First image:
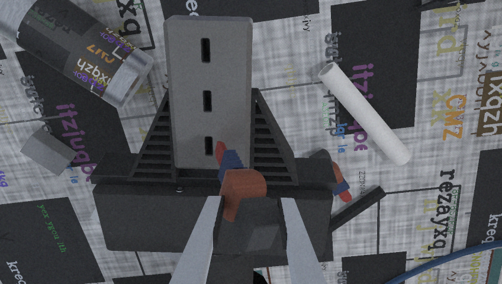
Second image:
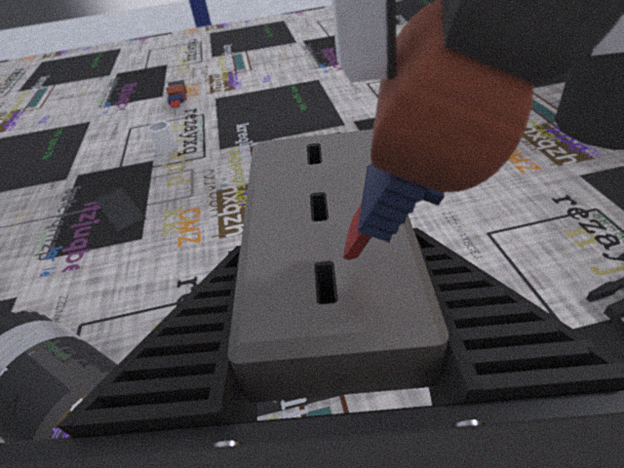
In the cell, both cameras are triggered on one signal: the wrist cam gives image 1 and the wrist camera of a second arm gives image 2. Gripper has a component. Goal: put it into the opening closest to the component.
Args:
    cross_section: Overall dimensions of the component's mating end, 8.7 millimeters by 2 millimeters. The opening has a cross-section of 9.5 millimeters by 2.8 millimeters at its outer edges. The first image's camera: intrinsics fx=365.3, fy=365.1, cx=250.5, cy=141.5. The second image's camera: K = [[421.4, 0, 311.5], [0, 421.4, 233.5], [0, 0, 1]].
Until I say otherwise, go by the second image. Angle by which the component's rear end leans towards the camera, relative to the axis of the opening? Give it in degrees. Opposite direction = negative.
11
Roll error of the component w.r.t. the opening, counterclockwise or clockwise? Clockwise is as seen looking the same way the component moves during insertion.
Clockwise
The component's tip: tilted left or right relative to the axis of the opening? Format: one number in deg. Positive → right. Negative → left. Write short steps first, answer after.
Tip at (347,248)
30 mm back along its center line: (431,118)
If it were straight, that would be at (338,88)
The difference has a component of 88.1 px right
At about 7.69 px/mm, that's 88.1 / 7.69 = 11.5 mm
Its rear end leans asin(11.5 / 30) = 23° that way, so its tip points left
=> -23
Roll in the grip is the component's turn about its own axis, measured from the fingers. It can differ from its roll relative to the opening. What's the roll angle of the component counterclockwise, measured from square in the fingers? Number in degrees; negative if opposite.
-14
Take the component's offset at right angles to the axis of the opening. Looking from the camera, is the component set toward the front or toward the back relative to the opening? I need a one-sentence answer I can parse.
It is set toward the back.
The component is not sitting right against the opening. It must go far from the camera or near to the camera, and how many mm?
Near to the camera, by 3.3 mm.
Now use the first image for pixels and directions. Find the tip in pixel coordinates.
(217,145)
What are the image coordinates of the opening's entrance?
(208,146)
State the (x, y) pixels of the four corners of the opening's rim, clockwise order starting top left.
(205,137), (211,137), (212,155), (206,155)
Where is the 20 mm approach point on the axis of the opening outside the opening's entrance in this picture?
(203,167)
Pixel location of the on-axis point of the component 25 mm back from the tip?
(235,181)
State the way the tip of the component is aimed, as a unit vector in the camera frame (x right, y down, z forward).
[-0.36, -0.59, 0.73]
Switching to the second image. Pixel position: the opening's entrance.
(325,281)
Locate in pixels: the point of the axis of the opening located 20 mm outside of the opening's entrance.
(315,194)
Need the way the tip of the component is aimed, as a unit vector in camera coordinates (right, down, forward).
[-0.29, 0.58, 0.76]
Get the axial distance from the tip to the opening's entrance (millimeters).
4.9
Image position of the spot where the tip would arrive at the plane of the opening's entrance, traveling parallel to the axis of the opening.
(348,266)
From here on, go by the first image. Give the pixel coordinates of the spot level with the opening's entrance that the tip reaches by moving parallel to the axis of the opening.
(218,140)
